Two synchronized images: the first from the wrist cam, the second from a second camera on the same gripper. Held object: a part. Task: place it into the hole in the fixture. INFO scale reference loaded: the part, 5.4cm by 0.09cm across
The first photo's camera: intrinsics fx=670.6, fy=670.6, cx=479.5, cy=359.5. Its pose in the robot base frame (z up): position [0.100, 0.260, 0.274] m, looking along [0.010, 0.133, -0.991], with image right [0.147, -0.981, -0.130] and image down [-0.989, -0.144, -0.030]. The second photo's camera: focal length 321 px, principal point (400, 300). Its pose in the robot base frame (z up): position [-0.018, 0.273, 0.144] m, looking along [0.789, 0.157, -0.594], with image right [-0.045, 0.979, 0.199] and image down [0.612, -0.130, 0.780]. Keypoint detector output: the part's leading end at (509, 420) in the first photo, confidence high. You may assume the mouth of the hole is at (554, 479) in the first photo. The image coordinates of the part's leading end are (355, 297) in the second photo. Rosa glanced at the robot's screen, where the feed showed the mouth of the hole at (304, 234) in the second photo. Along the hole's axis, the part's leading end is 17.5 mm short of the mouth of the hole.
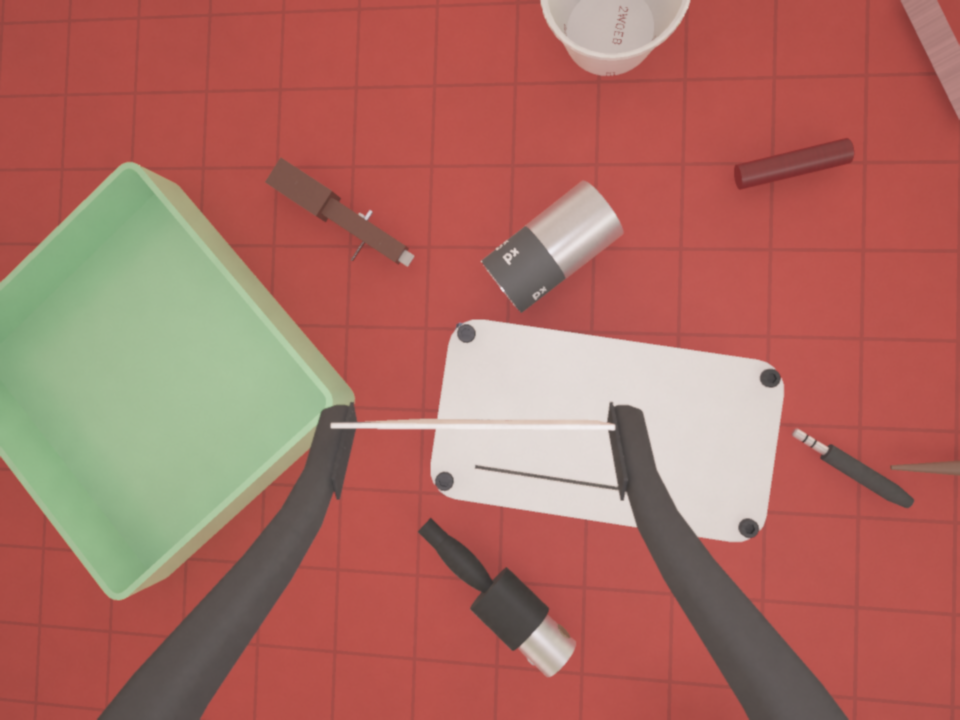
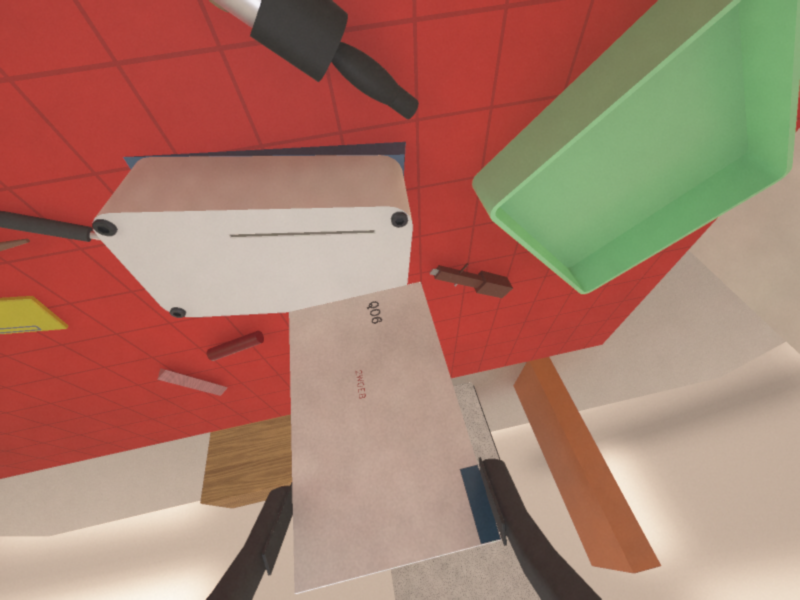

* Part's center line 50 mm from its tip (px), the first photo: (490, 423)
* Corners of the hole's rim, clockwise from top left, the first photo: (478, 465), (631, 488), (630, 492), (477, 469)
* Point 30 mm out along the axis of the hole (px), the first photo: (562, 495)
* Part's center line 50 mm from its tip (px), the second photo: (376, 423)
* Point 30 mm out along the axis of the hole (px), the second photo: (296, 294)
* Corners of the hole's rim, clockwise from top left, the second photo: (232, 234), (372, 230), (372, 233), (233, 237)
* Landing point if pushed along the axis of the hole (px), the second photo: (354, 265)
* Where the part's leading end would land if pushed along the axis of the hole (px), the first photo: (508, 416)

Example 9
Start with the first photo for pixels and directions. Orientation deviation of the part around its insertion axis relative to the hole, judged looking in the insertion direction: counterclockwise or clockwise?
counterclockwise

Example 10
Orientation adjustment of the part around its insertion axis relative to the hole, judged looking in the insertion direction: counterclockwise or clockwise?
clockwise

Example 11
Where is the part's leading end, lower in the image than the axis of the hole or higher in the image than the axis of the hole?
Higher

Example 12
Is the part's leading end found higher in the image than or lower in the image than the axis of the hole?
Higher

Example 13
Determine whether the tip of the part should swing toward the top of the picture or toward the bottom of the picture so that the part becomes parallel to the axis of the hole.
Up

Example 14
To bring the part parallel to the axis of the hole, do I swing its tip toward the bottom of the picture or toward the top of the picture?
Up

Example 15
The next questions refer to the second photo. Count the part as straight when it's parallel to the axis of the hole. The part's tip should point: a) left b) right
b
